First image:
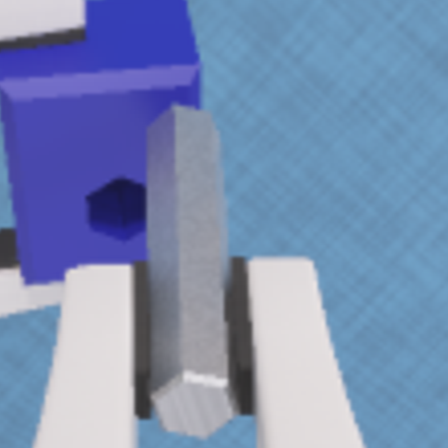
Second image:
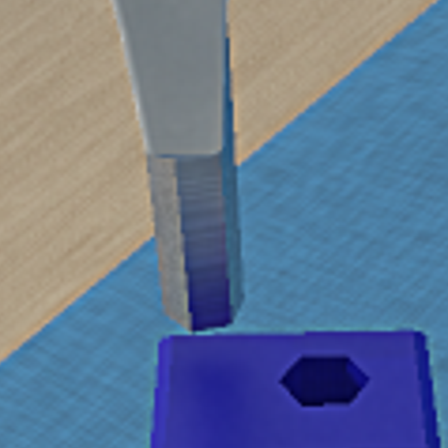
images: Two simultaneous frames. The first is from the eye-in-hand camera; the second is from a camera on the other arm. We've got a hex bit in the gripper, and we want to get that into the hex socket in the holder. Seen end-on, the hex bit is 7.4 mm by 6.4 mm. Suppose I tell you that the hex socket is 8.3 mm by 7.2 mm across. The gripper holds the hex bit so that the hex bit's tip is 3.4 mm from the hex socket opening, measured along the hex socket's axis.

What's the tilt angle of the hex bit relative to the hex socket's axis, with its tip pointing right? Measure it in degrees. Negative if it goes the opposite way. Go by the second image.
0

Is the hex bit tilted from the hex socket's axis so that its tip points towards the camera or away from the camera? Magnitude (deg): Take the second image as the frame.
Away, 5°

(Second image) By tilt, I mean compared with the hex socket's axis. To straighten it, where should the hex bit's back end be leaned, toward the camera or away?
It should be leaned away from the camera.

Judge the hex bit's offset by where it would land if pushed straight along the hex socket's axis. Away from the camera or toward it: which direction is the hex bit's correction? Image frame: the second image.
Toward the camera.

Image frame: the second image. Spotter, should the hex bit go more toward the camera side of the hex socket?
Yes

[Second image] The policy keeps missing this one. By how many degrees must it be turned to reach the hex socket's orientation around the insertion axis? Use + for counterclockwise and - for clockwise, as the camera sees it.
-13°
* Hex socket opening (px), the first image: [122, 209]
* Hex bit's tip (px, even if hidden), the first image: [183, 133]
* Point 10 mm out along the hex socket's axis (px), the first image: [131, 269]
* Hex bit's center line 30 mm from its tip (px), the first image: [192, 334]
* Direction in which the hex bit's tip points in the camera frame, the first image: [-0.04, -0.68, 0.73]
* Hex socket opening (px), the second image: [324, 380]
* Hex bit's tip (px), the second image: [204, 309]
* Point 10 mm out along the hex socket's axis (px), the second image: [324, 286]
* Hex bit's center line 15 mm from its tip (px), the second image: [192, 170]
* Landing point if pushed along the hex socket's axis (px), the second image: [206, 340]
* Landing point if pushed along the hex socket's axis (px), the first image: [180, 114]

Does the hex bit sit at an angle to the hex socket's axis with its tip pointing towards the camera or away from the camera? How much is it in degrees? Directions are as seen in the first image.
Away, 1°
